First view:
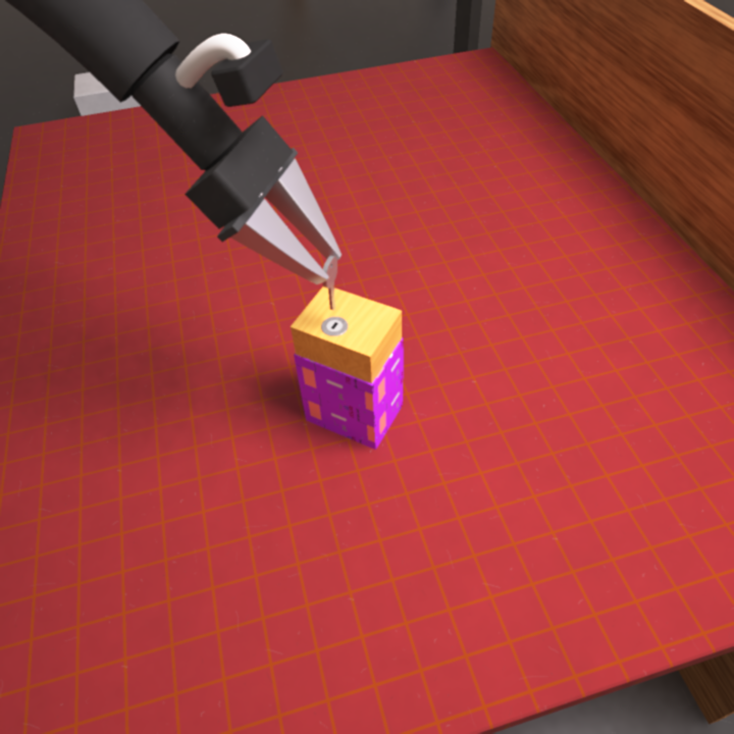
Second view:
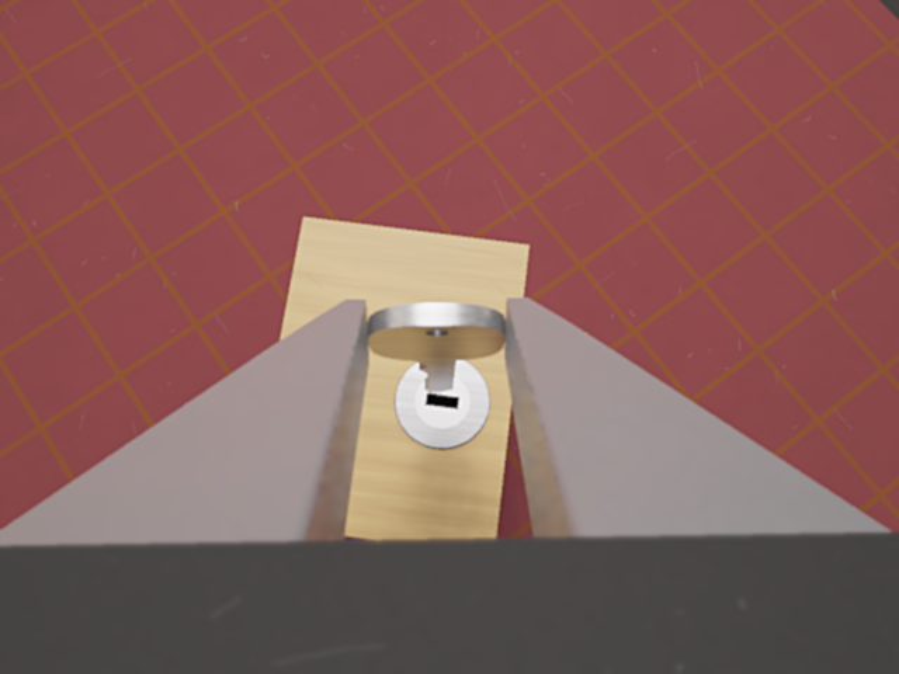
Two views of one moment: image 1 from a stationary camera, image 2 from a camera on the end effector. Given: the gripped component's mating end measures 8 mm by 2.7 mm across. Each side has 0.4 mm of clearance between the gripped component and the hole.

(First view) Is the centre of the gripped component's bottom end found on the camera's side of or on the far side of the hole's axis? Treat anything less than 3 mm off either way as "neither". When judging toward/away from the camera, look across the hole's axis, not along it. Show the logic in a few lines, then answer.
Leading end at [333, 309], hole at [334, 325]
Gap along the axis ≈ 19.4 mm
Pushed straight in, it lands at [335, 324]
Its miss has a component of 1.1 px away from the camera
Scale that way ≈ 0.8 px/mm
Offset = 1.1 / 0.8 = 1.4 mm
Answer: neither
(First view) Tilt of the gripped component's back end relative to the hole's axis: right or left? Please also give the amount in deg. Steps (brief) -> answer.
Leading end at [333, 309]
50 mm back along its center line: [329, 266]
If it were straight, that would be at [328, 265]
The difference has a component of 0.8 px right
At about 1.23 px/mm, that's 0.8 / 1.23 = 0.7 mm
Its back end leans asin(0.7 / 50) = 1° that way, so its leading end points left
Answer: 1° right
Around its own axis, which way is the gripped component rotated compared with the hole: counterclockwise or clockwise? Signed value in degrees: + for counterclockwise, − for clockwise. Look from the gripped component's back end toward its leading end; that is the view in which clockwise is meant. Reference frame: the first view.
8
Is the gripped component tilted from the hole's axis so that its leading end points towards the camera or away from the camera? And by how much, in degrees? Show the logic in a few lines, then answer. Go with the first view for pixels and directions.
If it were straight, the gripped component would be seen about 46° from end-on
It's seen about 45° from end-on
Its back end leans 46 - 45 = 1° towards the camera, so its leading end points away from the camera
Answer: 1° away
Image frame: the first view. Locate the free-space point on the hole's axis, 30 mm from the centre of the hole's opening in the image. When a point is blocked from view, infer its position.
[331, 301]
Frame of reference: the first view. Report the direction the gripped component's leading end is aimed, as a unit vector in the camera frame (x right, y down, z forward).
[0.02, 0.63, 0.78]
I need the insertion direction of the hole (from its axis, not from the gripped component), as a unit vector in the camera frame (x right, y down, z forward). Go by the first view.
[0.04, 0.64, 0.76]
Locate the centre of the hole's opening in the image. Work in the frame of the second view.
[442, 401]
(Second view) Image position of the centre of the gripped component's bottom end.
[435, 386]
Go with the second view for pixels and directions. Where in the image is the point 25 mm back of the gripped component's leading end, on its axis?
[436, 359]
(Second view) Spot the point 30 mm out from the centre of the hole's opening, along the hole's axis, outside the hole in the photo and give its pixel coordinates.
[442, 376]
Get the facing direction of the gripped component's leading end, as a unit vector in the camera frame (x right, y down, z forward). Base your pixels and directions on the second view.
[-0.02, 0.28, 0.96]
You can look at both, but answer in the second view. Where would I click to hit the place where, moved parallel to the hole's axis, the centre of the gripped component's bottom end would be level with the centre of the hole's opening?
[436, 401]
